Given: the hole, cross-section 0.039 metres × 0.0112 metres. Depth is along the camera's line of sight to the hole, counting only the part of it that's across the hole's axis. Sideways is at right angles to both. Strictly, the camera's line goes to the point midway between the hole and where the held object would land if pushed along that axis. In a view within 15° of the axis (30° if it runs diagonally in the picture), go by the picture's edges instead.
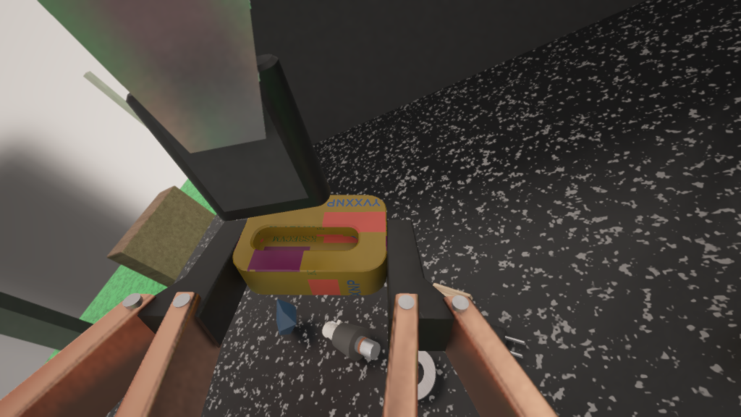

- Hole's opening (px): (305, 237)
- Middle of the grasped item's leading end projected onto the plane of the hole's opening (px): (287, 236)
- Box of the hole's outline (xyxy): [252, 225, 358, 249]
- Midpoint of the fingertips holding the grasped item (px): (229, 122)

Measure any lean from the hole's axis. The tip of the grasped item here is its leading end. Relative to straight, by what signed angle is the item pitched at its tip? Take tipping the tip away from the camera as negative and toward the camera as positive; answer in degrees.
+4.9°

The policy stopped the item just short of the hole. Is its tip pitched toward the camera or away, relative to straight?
Its tip is pitched toward the camera.

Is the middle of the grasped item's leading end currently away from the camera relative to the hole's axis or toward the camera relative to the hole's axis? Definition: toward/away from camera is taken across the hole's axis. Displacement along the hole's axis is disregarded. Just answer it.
Away

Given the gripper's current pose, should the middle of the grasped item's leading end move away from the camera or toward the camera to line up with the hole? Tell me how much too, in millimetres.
Toward, 3 mm

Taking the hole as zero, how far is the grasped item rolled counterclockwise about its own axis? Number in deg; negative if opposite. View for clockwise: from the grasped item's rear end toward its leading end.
+2.2

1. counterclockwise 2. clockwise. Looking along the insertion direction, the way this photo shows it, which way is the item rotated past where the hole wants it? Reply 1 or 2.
1

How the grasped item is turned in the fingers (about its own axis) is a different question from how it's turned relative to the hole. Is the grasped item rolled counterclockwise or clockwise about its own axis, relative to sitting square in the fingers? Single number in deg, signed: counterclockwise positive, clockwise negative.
-17.4
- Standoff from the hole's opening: 16 mm
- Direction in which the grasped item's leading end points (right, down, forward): [0.21, 0.70, 0.68]
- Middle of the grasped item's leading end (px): (276, 205)
